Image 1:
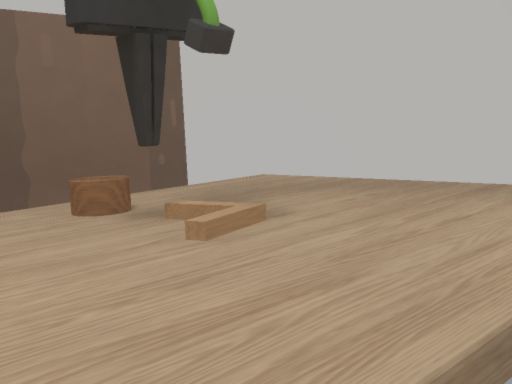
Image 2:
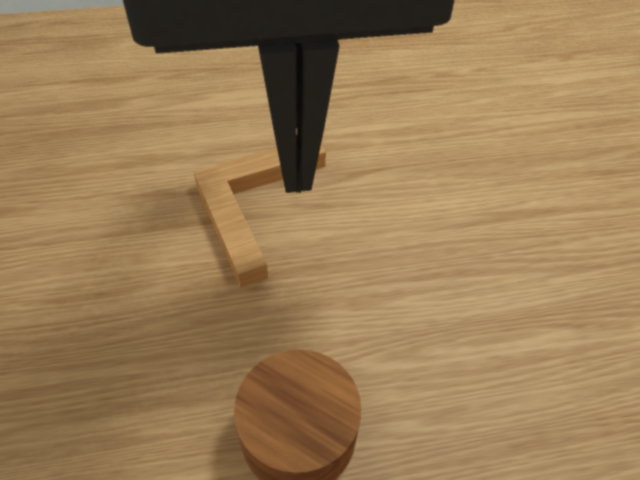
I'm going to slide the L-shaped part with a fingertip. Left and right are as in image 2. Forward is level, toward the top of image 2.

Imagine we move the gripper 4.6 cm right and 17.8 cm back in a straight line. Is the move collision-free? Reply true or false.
true
